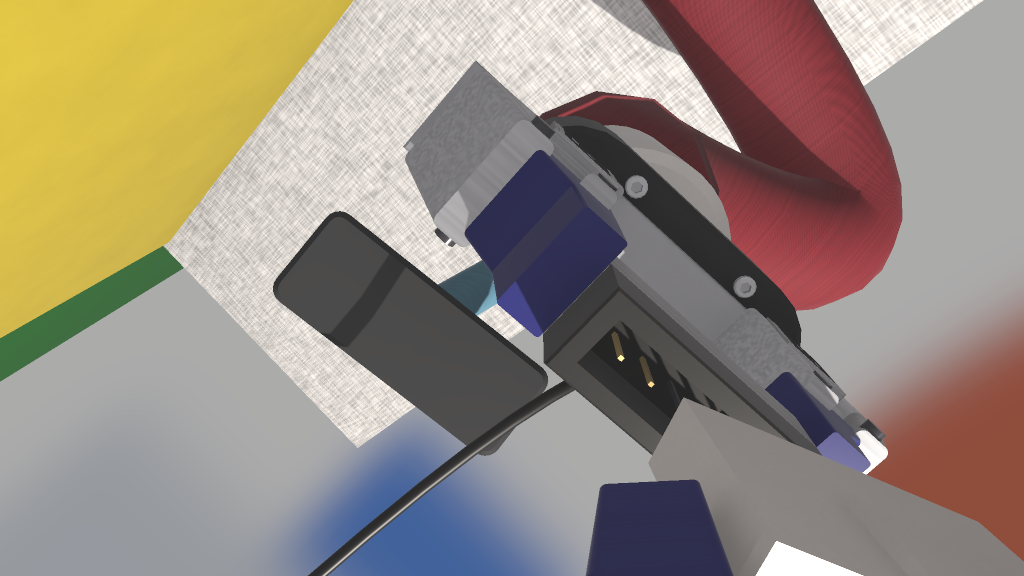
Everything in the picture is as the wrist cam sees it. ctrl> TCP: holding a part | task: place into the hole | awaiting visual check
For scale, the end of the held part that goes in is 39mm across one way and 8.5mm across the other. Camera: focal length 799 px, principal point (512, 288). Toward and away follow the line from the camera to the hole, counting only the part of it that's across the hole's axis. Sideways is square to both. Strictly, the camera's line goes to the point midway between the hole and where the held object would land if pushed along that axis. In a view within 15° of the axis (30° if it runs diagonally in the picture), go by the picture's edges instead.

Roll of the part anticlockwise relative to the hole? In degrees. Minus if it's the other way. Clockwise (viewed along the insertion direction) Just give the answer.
17
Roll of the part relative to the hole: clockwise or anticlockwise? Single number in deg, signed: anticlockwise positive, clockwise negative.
17
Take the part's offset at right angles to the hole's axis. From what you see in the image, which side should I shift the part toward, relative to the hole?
The left
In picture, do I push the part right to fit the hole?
No
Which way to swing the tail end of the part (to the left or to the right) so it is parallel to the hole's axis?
Left
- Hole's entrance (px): (697, 427)
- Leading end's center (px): (815, 491)
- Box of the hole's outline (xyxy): [577, 319, 812, 527]
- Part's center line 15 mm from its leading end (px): (881, 570)
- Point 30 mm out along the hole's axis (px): (750, 552)
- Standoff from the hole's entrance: 24.1 mm
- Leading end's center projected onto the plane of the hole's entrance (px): (759, 402)
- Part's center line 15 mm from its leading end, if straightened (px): (868, 574)
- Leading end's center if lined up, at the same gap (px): (737, 522)
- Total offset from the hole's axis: 9.5 mm
